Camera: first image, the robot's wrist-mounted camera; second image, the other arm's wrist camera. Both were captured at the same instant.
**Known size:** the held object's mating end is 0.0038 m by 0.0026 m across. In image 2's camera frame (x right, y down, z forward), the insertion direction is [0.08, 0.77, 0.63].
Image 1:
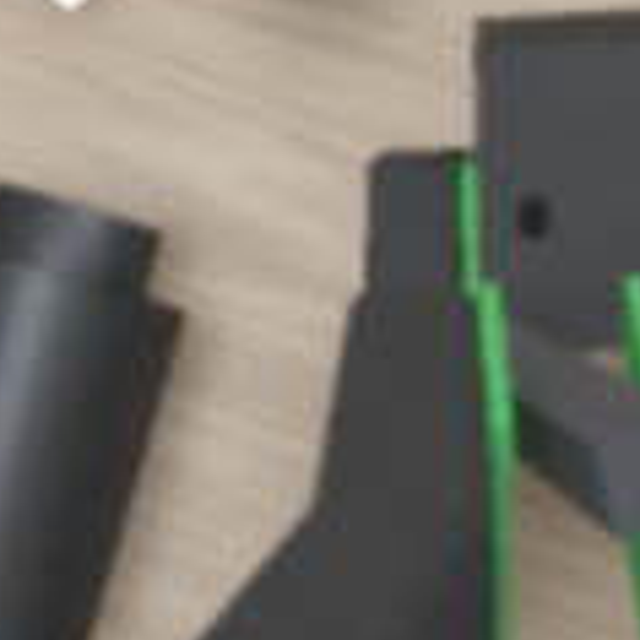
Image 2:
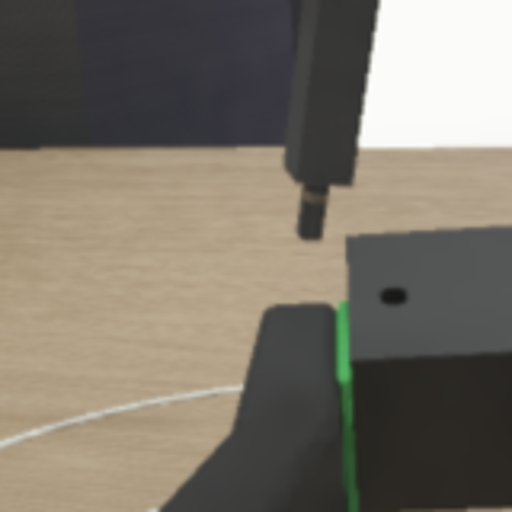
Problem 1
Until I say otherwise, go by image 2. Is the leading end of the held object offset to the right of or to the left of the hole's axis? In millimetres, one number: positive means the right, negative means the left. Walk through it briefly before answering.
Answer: Tip at (308, 236), hole at (394, 295)
Gap along the axis ≈ 12.3 mm
Pushed straight in, it lands at (316, 334)
Its miss has a component of 79.6 px to the left
Scale that way ≈ 8.65 px/mm
Offset = 79.6 / 8.65 = 9.2 mm
So: -9.2
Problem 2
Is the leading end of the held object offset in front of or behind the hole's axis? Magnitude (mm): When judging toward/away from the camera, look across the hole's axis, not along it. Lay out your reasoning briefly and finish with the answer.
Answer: Image 2: tip at (308, 236), hole at (394, 295)
Image 1: tip at (438, 334), hole at (533, 218)
Let g be the gap along the axis, d the offset away from image 2's camera, and s the offset to the right in image 2
s ≈ -9.2 mm
In image 2 it looks 6.7 mm out along the axis: 0.87 g + 0.49 d + 0.02 s = 6.7
In image 1 it looks 10.0 mm out along the axis: 0.22 g - 0.98 d + 0.04 s = 10.0
Solving: g = 12.3 mm, d = -7.8 mm
So: 7.8 mm in front
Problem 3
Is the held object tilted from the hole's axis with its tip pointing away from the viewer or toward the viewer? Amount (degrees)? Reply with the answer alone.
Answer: 9° toward
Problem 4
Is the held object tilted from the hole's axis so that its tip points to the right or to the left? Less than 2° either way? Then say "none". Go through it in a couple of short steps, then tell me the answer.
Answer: Tip at (308, 236)
20 mm back along its center line: (335, 42)
If it were straight, that would be at (295, 48)
The difference has a component of 40.5 px to the right
At about 10.18 px/mm, that's 40.5 / 10.18 = 4.0 mm
Its tail end leans asin(4.0 / 20) = 12° that way, so its tip points to the left
So: left
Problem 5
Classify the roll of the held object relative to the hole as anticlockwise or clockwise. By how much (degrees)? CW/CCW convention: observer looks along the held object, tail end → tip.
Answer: Hard to tell from this view: probably between 13° clockwise and 20° anticlockwise. A closer look or another angle would help.
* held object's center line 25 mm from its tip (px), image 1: (488, 367)
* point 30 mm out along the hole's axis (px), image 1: (537, 296)
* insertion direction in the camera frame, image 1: [0.10, -0.41, 0.91]
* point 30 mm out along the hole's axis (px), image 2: (386, 38)
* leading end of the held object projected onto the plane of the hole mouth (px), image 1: (442, 301)
